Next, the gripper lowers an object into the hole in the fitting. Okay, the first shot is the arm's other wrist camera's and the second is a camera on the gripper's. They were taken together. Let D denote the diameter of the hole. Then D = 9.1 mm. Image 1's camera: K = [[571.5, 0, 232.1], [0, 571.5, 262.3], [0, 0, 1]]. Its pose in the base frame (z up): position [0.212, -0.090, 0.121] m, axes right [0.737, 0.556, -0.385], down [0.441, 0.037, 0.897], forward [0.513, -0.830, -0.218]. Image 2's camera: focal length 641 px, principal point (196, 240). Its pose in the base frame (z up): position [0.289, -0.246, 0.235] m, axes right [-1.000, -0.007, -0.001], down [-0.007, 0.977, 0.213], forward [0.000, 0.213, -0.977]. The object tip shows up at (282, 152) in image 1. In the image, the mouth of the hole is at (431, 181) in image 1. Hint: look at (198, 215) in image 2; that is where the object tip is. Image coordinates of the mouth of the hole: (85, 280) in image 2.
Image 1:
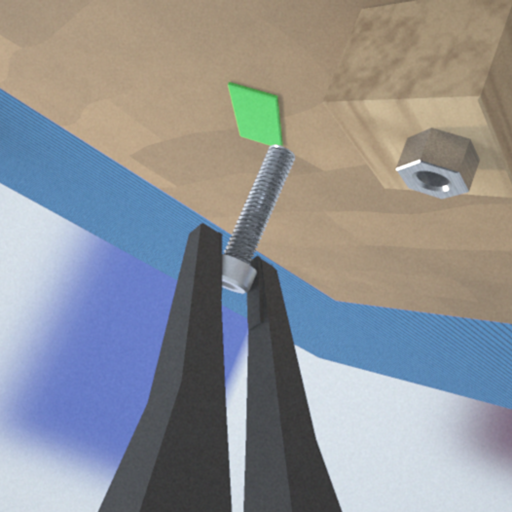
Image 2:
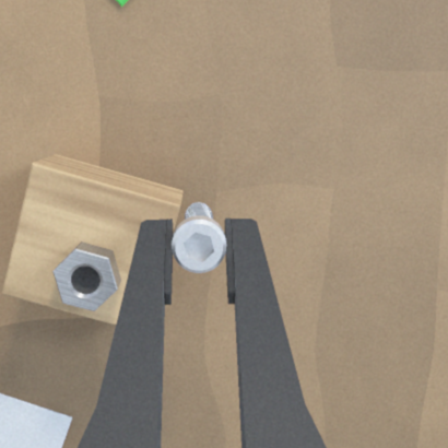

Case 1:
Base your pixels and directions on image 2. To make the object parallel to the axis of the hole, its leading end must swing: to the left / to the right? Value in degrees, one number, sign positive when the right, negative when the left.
0
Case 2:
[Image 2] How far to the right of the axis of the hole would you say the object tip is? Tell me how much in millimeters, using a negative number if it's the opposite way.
34.9
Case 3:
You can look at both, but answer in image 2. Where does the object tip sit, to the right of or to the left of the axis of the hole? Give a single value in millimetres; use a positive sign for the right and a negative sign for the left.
34.9
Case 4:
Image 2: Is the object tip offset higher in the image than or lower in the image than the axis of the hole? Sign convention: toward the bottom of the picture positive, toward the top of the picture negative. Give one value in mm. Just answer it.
-21.9
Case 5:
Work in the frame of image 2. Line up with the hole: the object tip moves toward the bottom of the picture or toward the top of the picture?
Down
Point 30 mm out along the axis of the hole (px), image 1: (396, 278)
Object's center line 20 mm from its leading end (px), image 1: (255, 215)
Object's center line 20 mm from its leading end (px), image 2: (198, 229)
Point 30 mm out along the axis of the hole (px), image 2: (65, 312)
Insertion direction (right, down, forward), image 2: [0.00, -0.21, 0.98]
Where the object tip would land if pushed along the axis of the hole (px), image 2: (198, 210)
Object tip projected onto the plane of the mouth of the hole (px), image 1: (294, 123)
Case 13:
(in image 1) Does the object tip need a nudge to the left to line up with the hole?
No
